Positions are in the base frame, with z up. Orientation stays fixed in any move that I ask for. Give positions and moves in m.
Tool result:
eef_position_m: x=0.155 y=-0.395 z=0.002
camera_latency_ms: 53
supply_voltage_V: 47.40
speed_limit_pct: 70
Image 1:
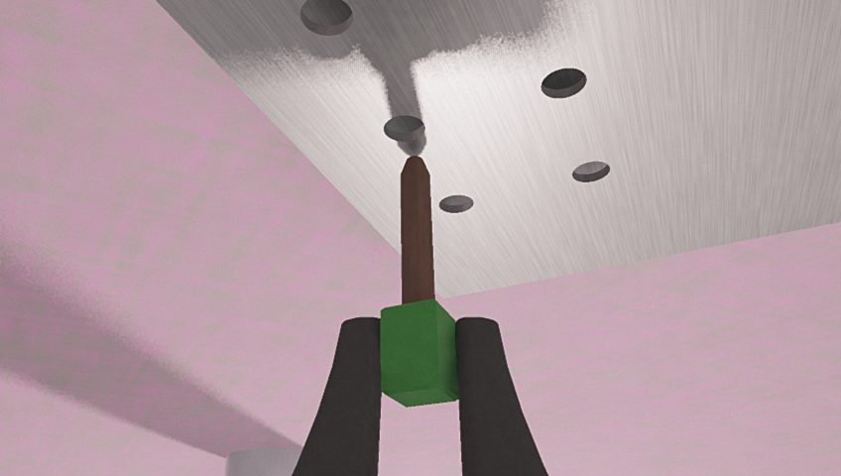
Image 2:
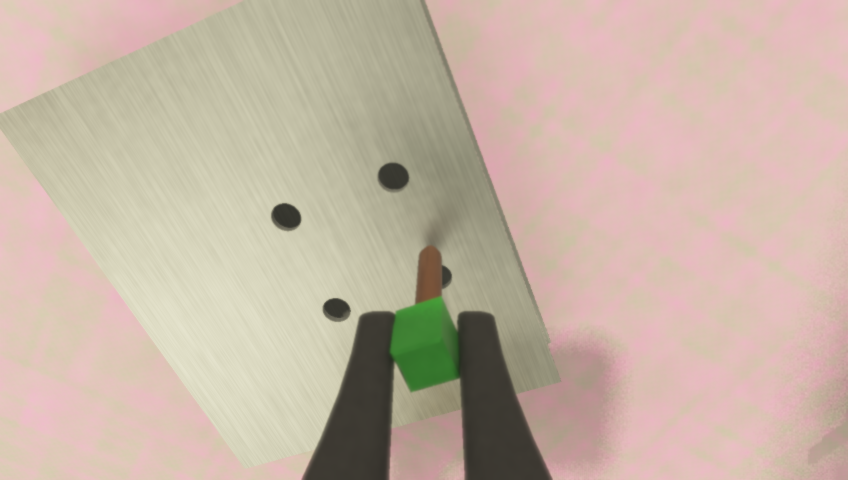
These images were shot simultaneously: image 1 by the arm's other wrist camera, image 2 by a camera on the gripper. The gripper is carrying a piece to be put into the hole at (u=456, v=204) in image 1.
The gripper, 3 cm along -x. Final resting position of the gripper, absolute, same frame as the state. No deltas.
x=0.125 y=-0.395 z=0.002

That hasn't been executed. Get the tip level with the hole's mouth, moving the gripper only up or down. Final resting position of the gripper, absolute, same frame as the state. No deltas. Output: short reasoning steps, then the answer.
Now at x=0.155 y=-0.395 z=0.002
Move by x=0.000 y=0.000 z=-0.001
x: 0.155 + 0.000 = 0.155
y: -0.395 + 0.000 = -0.395
z: 0.002 - 0.001 = 0.001
Final answer: x=0.155 y=-0.395 z=0.001
